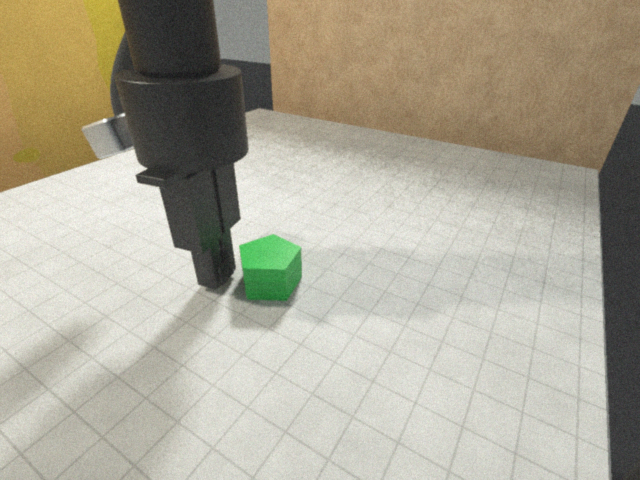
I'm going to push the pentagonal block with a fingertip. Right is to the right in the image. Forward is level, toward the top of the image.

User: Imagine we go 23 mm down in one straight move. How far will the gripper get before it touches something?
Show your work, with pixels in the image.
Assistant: Path of the gripper's tip: [217, 276] to [221, 296]
Height above the table: 6 mm to -17 mm
After 7 mm, a finger hits the table at [234, 278].
Answer: About 7 mm
